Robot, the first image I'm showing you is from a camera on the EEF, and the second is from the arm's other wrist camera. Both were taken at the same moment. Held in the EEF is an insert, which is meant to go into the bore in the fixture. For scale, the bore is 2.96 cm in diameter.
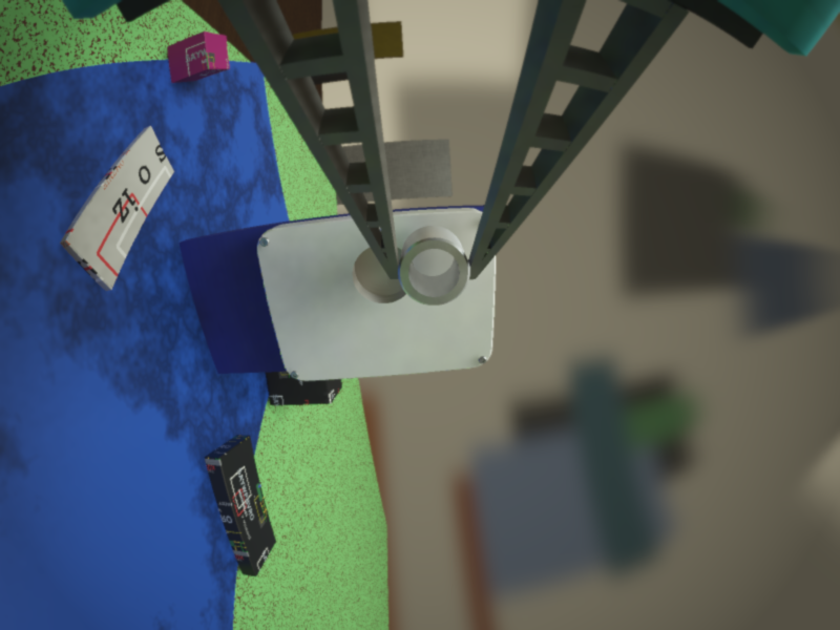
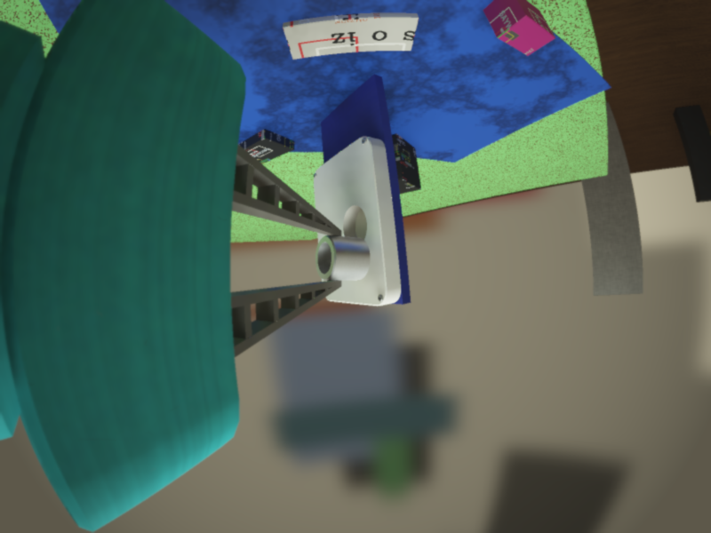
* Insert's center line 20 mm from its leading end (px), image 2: [330, 258]
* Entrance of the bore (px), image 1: [383, 274]
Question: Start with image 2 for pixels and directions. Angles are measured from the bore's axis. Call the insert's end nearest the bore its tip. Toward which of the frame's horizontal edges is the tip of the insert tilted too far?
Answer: Toward the bottom edge
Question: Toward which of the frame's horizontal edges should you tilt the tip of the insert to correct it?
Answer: Toward the top edge
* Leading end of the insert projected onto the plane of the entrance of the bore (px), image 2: [365, 258]
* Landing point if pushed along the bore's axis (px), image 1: [430, 252]
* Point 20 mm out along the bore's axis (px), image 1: [382, 289]
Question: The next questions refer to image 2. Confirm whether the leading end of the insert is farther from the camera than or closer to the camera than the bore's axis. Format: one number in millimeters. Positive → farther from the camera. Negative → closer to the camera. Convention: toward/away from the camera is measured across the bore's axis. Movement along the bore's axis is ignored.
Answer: -11.3
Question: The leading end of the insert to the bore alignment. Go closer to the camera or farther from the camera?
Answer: Farther
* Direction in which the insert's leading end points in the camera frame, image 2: [0.84, 0.01, 0.54]
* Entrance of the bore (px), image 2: [354, 226]
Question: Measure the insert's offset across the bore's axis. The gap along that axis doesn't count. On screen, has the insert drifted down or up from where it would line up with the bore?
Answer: Down
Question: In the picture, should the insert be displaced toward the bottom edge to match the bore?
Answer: No
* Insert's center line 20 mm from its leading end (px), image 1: [433, 269]
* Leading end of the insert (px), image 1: [432, 255]
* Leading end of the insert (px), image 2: [357, 258]
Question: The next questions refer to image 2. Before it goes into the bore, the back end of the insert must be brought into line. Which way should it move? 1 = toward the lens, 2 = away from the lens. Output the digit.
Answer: 1
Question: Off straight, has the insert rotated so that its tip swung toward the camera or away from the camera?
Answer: Toward the camera
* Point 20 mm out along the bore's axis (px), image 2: [329, 226]
